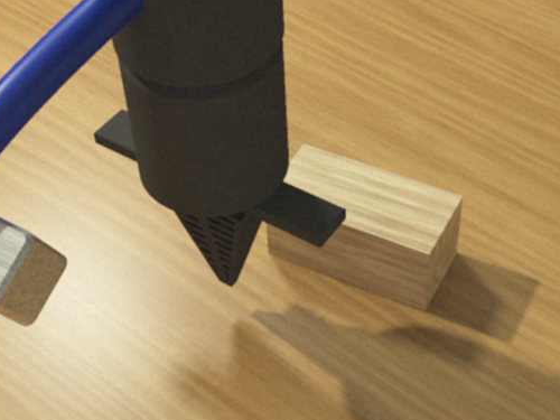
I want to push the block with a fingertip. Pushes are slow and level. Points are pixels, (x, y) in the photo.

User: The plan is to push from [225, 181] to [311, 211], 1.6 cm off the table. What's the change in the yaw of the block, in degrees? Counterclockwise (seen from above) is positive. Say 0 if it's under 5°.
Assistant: 0
